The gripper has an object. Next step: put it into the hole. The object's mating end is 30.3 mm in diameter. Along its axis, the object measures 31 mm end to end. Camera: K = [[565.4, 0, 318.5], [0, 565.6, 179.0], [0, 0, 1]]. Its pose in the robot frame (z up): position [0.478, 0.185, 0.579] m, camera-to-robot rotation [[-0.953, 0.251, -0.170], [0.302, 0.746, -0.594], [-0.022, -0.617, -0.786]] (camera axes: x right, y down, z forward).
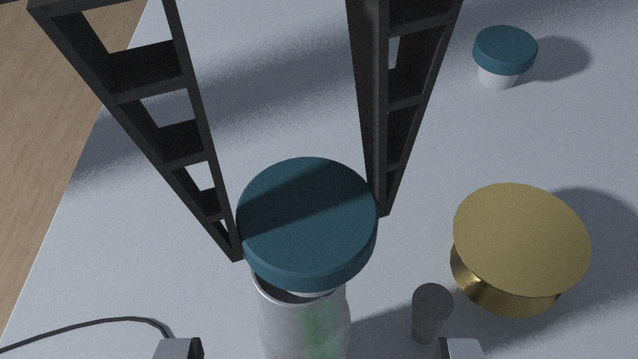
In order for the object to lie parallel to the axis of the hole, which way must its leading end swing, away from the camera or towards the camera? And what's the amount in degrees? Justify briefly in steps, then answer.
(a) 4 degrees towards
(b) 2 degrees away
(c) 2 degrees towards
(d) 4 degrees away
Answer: Leading end at [310, 261]
30 mm back along its center line: [307, 213]
If it were straight, that would be at [306, 210]
The difference has a component of 2.9 px towards the camera
At about 2.77 px/mm, that's 2.9 / 2.77 = 1.0 mm
Its tail end leans asin(1.0 / 30) = 2° that way, so its leading end points away from the camera
Answer: c
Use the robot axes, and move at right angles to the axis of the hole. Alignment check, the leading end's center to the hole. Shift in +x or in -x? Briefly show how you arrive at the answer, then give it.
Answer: Move right ≈ -4.1 mm, along [-0.98, 0.21, 0.00]
Move away from the camera ≈ 1.2 mm, along [-0.21, -0.98, 0.00]
x: -4.1 × -0.98 + 1.2 × -0.21 = 3.8 mm
Answer: +x
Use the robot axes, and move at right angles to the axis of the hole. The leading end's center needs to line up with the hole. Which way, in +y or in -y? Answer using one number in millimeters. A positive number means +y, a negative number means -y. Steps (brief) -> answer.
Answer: Move right ≈ -4.1 mm, along [-0.98, 0.21, 0.00]
Move away from the camera ≈ 1.2 mm, along [-0.21, -0.98, 0.00]
y: -4.1 × 0.21 + 1.2 × -0.98 = -2.0 mm
Answer: -2.0
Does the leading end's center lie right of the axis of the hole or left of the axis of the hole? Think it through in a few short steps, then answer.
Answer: Leading end at [310, 261], hole at [298, 262]
Gap along the axis ≈ 2.5 mm
Pushed straight in, it lands at [310, 264]
Its miss has a component of 11.9 px right
Scale that way ≈ 2.92 px/mm
Offset = 11.9 / 2.92 = 4.1 mm
Answer: Right
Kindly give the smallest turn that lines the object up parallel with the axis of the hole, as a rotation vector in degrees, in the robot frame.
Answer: [2, 0, 0]
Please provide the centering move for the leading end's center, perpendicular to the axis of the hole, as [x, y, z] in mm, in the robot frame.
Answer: [3.7, -2.1, 0.0]
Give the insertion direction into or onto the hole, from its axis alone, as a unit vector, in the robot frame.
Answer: [0.00, 0.00, -1.00]
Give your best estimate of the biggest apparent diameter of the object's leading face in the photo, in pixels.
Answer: 77
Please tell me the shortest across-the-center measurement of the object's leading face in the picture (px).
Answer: 69
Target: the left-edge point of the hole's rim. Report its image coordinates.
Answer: [253, 266]
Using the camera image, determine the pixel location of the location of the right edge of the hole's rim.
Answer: [342, 258]
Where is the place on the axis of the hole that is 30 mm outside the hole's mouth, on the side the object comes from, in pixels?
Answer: [293, 212]
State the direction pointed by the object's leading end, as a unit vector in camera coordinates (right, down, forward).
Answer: [0.02, 0.59, 0.81]
